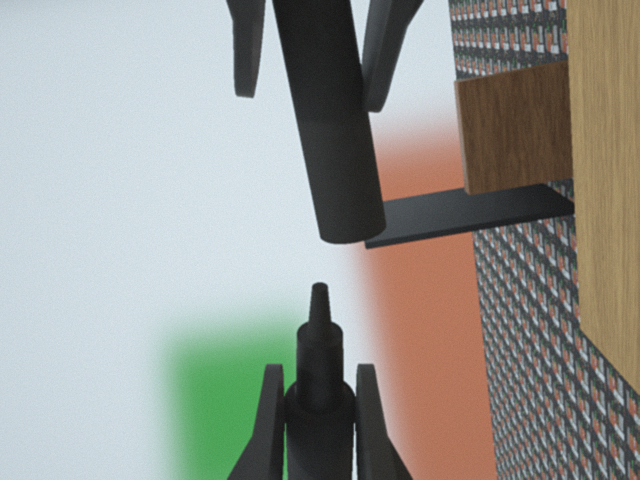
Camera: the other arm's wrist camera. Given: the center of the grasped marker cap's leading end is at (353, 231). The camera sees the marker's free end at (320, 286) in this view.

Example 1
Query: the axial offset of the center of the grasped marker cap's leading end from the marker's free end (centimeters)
0.3 cm

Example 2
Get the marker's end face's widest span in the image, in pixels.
16 px

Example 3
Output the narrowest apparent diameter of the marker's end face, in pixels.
9 px

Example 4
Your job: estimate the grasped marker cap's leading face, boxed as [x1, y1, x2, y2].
[320, 219, 387, 245]

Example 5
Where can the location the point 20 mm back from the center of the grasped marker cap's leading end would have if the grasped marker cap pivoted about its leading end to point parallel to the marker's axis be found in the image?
(357, 115)

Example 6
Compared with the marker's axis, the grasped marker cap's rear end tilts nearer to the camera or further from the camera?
Further

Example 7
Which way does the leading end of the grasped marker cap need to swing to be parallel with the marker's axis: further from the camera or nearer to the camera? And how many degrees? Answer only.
Further, 10.0°

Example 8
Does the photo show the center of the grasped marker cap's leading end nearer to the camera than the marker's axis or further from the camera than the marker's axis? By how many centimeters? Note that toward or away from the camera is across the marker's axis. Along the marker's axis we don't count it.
Further, 1.1 cm

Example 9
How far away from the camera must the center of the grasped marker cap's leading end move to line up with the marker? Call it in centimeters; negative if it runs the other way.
-1.1

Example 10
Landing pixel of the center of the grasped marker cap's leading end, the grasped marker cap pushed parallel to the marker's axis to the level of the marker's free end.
(352, 248)

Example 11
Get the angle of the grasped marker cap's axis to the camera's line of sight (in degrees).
70.3°

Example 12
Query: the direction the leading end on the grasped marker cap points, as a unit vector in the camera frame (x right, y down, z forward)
[0.19, 0.92, 0.34]

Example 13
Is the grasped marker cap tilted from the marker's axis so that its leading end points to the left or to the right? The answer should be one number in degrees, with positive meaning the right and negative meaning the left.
11.2

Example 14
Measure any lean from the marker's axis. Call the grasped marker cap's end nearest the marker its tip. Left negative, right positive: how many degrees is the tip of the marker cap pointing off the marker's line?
11.2°
